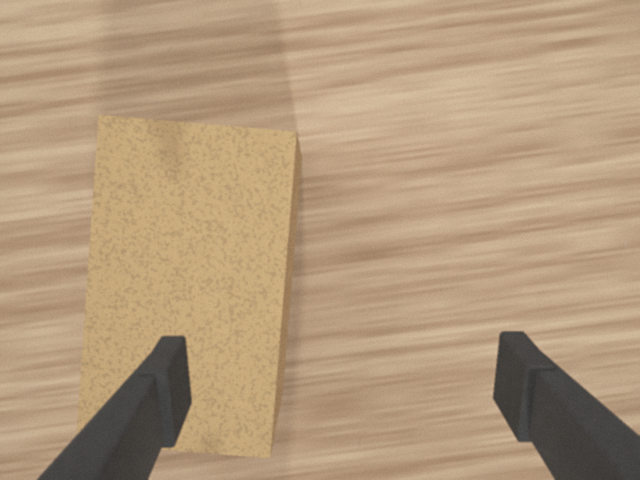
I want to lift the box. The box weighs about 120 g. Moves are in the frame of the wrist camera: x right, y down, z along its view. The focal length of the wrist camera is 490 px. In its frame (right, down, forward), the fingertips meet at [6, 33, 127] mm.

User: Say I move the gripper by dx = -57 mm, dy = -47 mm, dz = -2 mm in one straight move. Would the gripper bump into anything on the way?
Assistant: No.

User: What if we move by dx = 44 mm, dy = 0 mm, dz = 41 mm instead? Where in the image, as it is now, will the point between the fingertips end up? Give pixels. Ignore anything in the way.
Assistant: [465, 336]

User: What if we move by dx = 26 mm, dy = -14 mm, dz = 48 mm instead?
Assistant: [409, 294]
